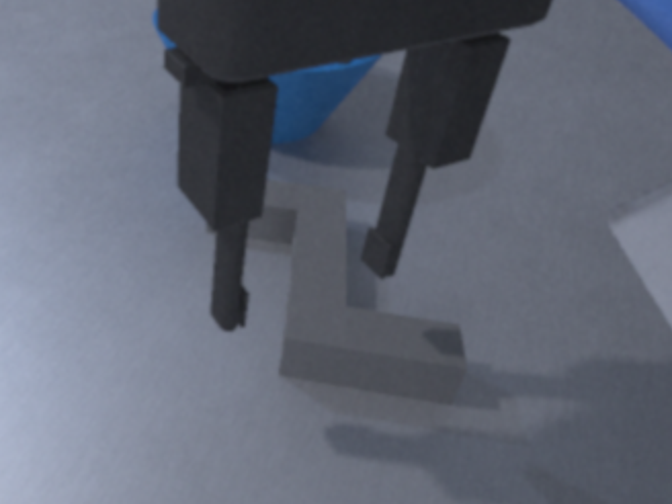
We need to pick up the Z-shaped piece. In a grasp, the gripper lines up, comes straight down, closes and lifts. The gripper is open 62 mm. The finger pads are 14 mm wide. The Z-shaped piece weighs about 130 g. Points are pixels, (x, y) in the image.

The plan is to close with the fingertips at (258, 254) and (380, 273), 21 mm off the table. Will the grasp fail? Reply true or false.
false
